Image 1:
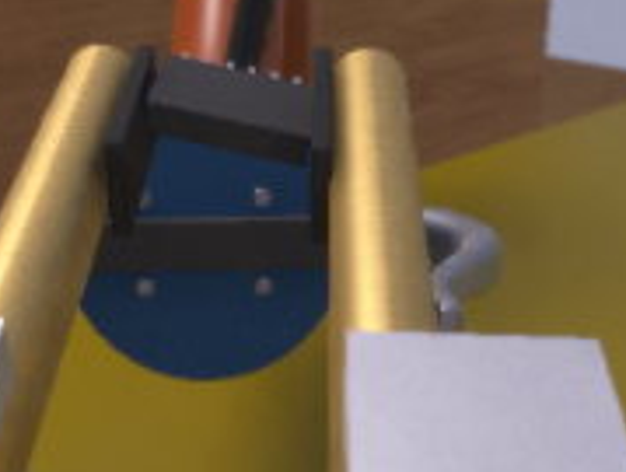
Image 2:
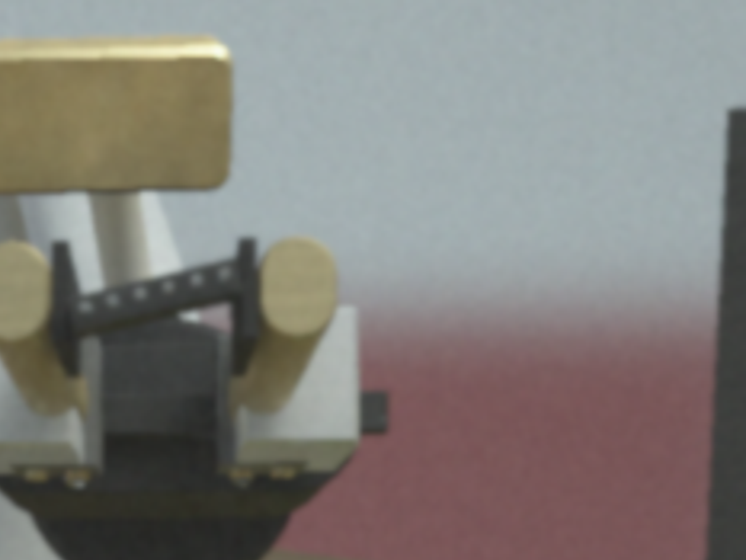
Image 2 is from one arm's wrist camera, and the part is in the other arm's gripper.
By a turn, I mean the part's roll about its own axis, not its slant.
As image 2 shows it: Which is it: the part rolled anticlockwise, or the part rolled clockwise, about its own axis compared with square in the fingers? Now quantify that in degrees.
Anticlockwise, 13°

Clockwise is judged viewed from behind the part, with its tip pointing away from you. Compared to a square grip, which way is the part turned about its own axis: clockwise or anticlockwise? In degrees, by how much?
Clockwise, 13°
